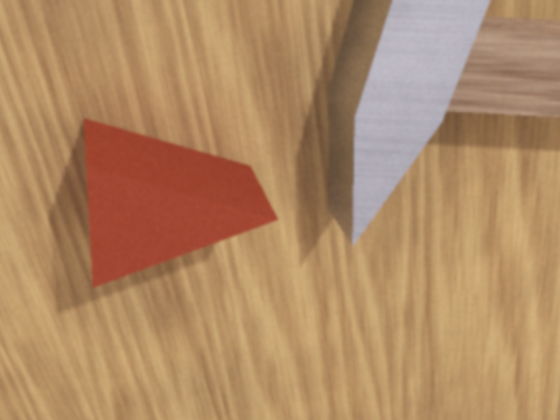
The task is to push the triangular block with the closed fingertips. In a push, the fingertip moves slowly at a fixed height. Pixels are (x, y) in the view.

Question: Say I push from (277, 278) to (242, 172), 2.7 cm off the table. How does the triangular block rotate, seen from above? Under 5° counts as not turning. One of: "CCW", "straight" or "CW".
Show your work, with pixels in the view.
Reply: In the view, it goes mostly up.
The center of mass is at (145, 198). Projected to the push's height, it's at (147, 204).
The push's line passes right of the center of mass.
Pushing up, right of the center of mass, turns it counterclockwise.
Answer: CCW
